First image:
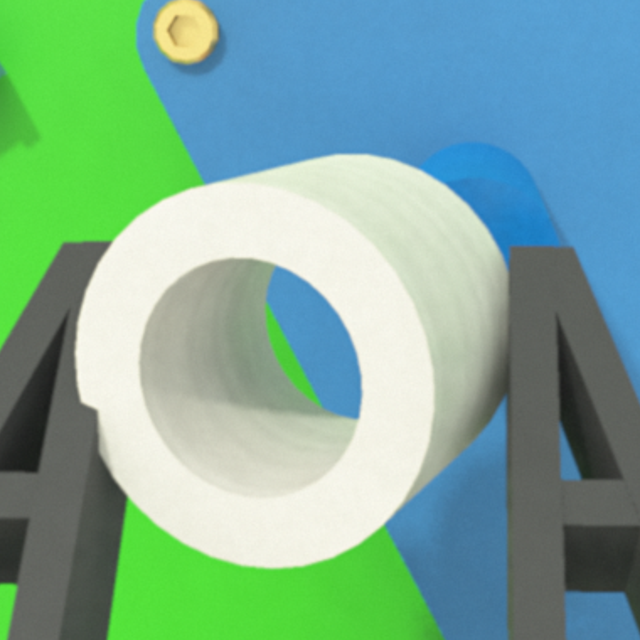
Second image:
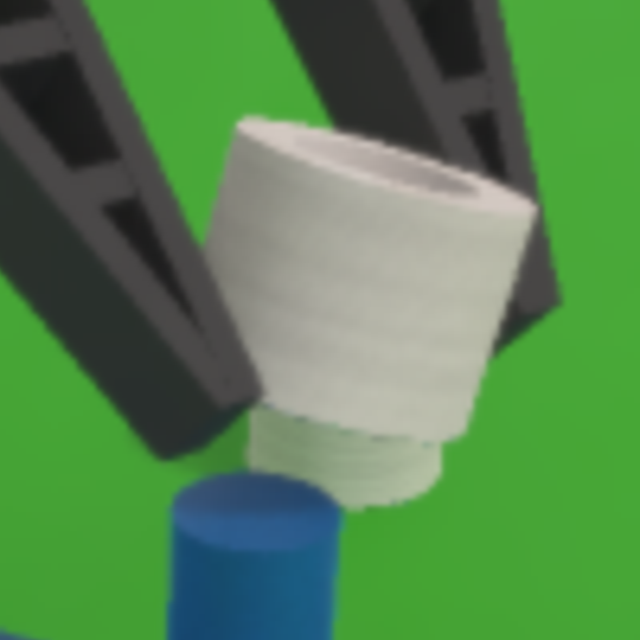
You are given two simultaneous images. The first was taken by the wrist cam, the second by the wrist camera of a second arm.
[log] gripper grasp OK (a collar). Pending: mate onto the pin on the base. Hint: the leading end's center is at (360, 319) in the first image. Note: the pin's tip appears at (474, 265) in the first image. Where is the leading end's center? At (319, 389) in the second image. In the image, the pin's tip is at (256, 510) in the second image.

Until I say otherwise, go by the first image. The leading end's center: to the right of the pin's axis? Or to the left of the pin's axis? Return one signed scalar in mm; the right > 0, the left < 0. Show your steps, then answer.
Leading end at (360, 319), pin at (474, 265)
Gap along the axis ≈ 7.0 mm
Pushed straight on, it lands at (366, 301)
Its miss has a component of 107.8 px to the left
Scale that way ≈ 13.22 px/mm
Offset = 107.8 / 13.22 = 8.2 mm
Answer: -8.2
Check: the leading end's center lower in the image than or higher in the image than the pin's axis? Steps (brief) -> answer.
Leading end at (360, 319), pin at (474, 265)
Gap along the axis ≈ 7.0 mm
Pushed straight on, it lands at (366, 301)
Its miss has a component of 36.1 px toward the bottom of the picture
Scale that way ≈ 13.02 px/mm
Offset = 36.1 / 13.02 = 2.8 mm
Answer: lower
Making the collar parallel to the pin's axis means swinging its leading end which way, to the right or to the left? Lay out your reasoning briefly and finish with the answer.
Leading end at (360, 319)
10 mm back along its center line: (302, 350)
If it were straight, that would be at (349, 350)
The difference has a component of 47.4 px to the left
At about 15.44 px/mm, that's 47.4 / 15.44 = 3.1 mm
Its rear end leans asin(3.1 / 10) = 18° that way, so its leading end points to the right
Answer: left
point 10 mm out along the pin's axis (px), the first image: (474, 289)
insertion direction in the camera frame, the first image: [0.01, -0.17, 0.99]
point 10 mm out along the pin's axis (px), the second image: (262, 392)
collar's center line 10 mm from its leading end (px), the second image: (356, 267)
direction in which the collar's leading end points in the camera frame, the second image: [-0.26, 0.90, 0.35]
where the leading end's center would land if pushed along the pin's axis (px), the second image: (313, 469)
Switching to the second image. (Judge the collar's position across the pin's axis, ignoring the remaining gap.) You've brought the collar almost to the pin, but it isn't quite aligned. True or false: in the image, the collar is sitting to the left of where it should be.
False
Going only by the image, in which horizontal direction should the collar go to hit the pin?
Leftward
